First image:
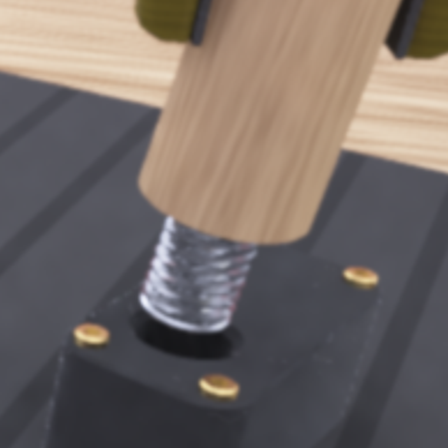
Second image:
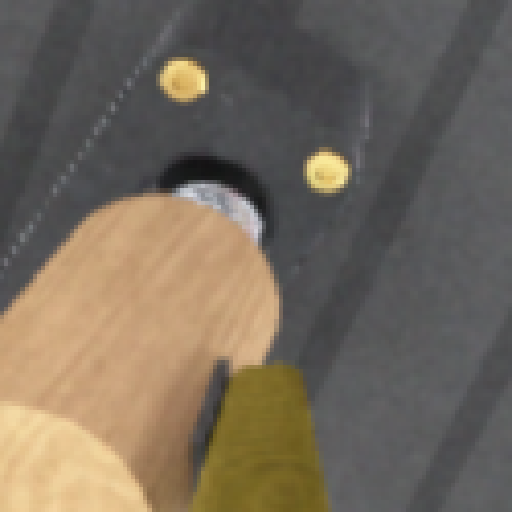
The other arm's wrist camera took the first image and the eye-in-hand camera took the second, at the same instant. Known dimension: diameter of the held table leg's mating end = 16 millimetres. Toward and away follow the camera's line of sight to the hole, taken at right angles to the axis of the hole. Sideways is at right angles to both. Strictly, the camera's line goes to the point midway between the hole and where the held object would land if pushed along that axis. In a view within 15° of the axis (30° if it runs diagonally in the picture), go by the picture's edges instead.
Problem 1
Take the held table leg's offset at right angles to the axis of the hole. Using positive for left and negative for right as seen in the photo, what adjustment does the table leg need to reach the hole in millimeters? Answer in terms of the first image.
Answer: -1.4 mm

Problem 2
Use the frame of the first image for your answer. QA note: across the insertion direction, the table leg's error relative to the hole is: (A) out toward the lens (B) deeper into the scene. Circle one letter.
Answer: B

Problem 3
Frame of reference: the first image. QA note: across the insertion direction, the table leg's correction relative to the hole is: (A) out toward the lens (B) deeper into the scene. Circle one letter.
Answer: A

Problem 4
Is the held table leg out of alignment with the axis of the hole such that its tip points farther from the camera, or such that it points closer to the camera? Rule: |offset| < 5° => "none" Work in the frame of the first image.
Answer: none

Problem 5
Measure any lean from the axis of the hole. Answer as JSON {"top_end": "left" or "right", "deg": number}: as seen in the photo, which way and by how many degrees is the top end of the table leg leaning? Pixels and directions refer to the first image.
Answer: {"top_end": "right", "deg": 5}

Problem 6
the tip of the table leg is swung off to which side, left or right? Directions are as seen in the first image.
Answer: left
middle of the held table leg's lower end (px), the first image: (183, 310)
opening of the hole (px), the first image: (186, 332)
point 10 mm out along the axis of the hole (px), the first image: (199, 280)
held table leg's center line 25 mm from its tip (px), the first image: (231, 182)
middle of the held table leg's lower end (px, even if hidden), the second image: (209, 234)
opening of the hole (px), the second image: (206, 214)
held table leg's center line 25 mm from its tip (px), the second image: (158, 312)
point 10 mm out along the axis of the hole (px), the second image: (193, 246)
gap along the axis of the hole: 3.5 mm
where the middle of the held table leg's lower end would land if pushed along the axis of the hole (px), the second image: (214, 223)
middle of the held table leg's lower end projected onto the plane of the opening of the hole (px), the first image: (179, 328)
